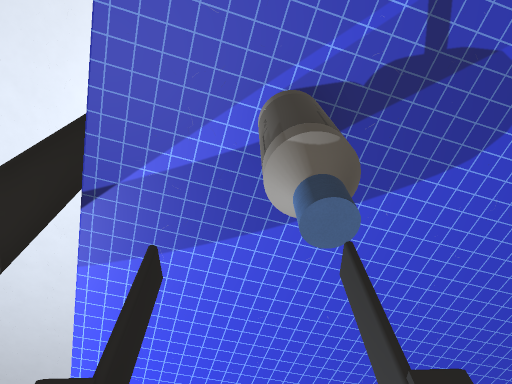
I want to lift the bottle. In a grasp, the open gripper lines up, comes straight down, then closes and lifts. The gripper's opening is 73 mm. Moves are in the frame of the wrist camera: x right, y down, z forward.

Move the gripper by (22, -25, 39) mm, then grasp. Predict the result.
It's held firmly, and lifts cleanly.
